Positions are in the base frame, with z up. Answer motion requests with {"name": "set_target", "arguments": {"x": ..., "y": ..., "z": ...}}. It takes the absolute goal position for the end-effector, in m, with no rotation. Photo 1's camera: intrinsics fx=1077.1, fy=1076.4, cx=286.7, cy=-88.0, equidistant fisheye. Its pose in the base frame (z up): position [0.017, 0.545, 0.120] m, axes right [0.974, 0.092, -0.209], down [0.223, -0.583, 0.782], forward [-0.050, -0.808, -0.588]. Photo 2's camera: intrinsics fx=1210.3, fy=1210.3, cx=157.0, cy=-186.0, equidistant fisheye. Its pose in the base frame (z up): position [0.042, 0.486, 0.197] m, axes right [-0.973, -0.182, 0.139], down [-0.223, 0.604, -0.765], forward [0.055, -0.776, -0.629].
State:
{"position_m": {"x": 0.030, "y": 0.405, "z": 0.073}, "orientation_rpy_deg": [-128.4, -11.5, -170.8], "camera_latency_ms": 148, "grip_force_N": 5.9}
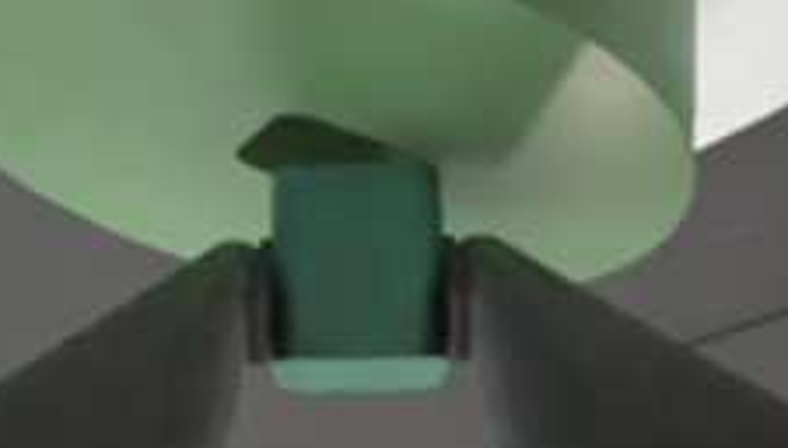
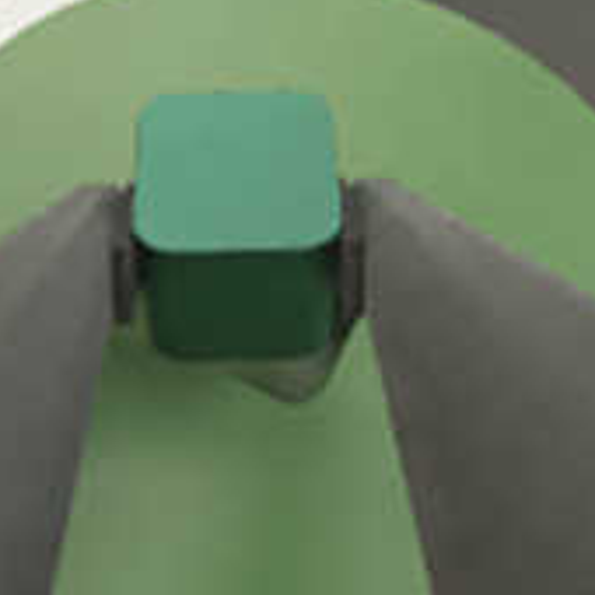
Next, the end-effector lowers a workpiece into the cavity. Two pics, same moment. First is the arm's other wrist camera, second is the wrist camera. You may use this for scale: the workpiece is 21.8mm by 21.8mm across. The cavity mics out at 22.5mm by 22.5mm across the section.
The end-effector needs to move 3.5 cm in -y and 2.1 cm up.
{"name": "set_target", "arguments": {"x": 0.030, "y": 0.370, "z": 0.094}}

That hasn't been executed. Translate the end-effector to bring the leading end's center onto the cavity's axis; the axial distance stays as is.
{"name": "set_target", "arguments": {"x": 0.025, "y": 0.405, "z": 0.073}}
